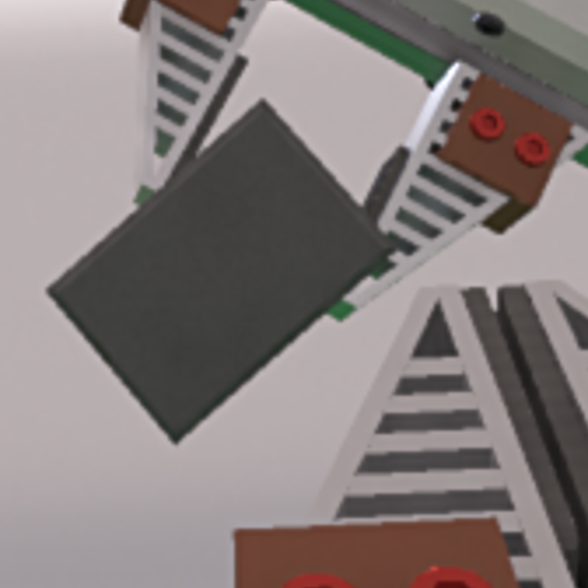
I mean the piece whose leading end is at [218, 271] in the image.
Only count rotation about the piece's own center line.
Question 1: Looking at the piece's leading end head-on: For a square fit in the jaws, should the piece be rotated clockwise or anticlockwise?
anticlockwise

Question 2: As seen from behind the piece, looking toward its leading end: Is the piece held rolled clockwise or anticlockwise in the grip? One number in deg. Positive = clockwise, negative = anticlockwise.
-19
